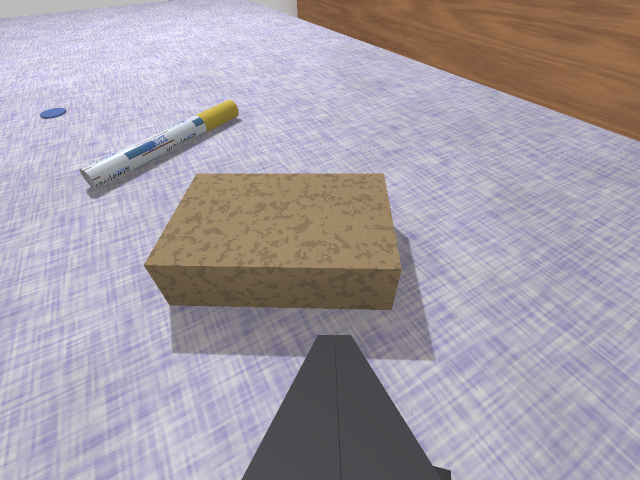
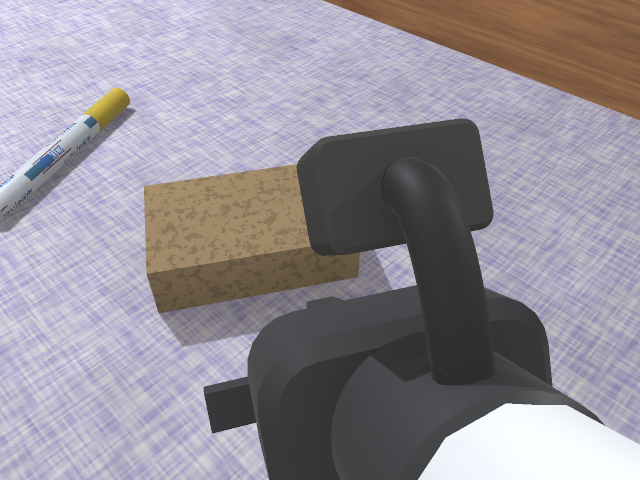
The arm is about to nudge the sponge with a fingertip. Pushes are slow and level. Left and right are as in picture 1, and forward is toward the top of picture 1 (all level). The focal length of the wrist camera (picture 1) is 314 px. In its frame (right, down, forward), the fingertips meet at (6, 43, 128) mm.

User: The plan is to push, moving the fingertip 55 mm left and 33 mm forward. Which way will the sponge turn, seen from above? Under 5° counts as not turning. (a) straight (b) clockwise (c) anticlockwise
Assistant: b

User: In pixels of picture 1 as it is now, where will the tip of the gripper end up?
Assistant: (219, 283)

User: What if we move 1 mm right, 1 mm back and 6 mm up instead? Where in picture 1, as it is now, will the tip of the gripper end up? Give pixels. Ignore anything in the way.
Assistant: (336, 342)
